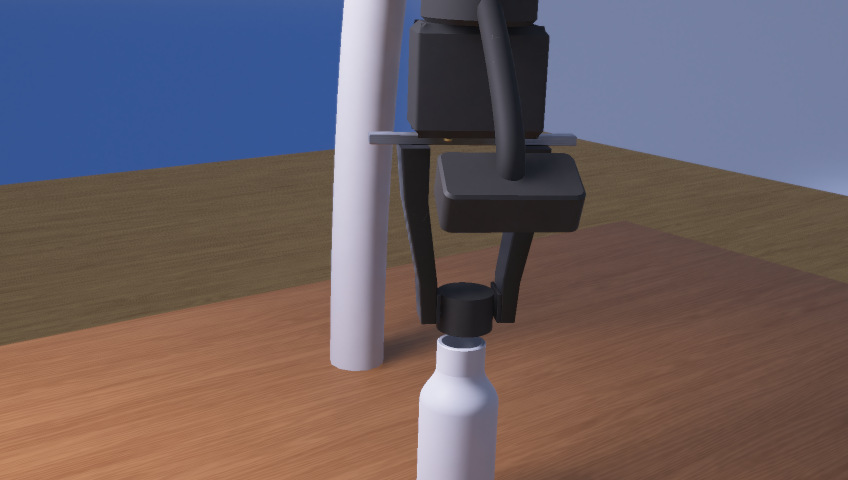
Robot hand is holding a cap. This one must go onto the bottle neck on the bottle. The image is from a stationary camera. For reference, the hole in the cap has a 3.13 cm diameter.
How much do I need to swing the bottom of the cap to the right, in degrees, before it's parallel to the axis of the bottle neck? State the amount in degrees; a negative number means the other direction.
0
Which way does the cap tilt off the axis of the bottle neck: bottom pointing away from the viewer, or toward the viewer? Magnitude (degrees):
0°
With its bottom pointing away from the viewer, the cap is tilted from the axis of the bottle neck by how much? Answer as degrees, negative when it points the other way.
0
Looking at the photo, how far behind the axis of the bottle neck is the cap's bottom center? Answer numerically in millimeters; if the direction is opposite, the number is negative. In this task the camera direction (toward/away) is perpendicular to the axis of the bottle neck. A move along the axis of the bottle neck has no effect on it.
+5.6
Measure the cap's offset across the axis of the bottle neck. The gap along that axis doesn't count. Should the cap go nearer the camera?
Yes
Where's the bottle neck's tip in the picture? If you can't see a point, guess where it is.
(461, 341)
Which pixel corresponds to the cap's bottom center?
(464, 327)
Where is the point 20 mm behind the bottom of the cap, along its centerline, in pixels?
(465, 296)
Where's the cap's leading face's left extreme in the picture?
(436, 326)
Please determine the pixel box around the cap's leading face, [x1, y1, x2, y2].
[436, 317, 492, 337]
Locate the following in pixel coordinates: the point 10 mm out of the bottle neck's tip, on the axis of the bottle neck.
(462, 325)
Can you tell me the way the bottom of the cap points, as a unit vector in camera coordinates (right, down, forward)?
[-0.03, 0.96, 0.27]
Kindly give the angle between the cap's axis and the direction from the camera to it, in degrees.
69°
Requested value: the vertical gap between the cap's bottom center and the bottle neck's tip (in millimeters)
6.9 mm
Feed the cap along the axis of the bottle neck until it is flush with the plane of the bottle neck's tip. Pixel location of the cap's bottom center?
(463, 337)
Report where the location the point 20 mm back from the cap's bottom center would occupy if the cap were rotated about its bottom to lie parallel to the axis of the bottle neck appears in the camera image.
(465, 296)
